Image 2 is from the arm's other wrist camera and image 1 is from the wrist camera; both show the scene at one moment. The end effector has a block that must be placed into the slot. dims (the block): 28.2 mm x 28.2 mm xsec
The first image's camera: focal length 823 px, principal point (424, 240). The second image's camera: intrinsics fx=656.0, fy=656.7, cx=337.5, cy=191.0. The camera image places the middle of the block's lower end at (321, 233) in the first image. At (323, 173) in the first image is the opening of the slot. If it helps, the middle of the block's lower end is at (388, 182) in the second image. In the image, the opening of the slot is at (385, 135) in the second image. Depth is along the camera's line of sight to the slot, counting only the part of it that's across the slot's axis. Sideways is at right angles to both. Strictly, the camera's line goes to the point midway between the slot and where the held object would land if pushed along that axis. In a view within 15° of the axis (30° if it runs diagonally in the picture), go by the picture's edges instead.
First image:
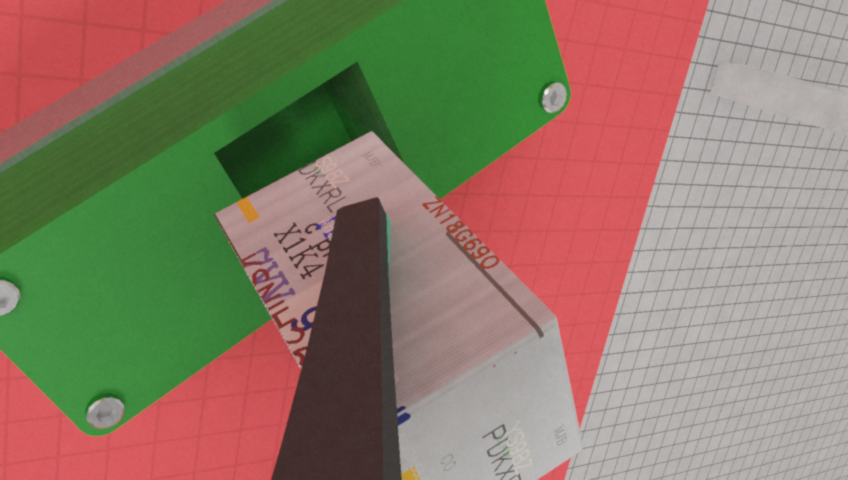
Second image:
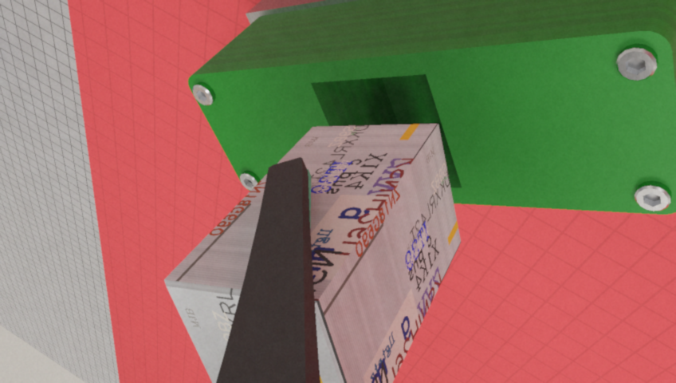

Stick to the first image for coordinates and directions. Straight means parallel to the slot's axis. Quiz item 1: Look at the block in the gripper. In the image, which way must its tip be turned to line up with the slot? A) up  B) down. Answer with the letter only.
B

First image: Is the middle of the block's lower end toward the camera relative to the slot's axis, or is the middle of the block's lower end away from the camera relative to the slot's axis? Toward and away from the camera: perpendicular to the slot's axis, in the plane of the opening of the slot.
toward

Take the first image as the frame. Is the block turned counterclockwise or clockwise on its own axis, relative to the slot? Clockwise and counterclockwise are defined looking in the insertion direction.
clockwise

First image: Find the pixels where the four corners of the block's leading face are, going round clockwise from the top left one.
(218, 213), (367, 134), (409, 250), (279, 323)

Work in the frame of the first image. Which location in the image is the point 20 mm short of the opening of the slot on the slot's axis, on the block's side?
(372, 210)

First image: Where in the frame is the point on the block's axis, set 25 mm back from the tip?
(385, 319)

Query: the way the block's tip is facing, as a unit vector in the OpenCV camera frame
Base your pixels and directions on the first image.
[-0.47, -0.52, 0.72]

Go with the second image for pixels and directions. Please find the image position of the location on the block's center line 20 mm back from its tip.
(349, 238)

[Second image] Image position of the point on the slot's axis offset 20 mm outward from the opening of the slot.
(346, 188)

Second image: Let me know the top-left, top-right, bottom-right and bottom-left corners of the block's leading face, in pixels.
(317, 128), (436, 125), (458, 237), (347, 230)

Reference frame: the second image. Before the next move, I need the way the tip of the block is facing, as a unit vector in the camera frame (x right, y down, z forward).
[0.43, -0.54, 0.73]

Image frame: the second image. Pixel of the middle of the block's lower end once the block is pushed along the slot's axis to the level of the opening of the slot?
(420, 135)

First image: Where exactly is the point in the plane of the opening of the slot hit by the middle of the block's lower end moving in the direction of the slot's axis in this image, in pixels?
(283, 199)
